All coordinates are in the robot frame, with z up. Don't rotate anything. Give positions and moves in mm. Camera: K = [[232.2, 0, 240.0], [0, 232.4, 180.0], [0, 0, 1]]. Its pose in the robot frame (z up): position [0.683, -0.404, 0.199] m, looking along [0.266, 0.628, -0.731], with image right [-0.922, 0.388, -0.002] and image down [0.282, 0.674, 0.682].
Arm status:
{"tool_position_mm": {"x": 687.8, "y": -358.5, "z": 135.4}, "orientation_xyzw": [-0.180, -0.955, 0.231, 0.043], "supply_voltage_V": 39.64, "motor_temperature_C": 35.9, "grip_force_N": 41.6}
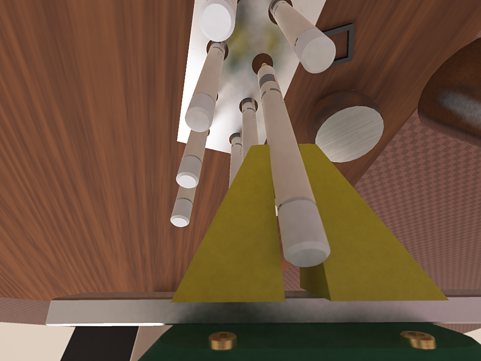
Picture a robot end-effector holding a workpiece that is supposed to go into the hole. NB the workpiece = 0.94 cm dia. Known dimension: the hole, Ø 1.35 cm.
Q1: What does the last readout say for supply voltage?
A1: 39.64 V

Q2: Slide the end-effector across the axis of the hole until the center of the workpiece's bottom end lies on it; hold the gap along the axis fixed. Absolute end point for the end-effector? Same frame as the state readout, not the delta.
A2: {"x": 689.1, "y": -355.4, "z": 135.4}

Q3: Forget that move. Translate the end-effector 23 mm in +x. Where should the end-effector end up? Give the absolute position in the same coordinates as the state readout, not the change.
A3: {"x": 710.8, "y": -358.5, "z": 135.4}
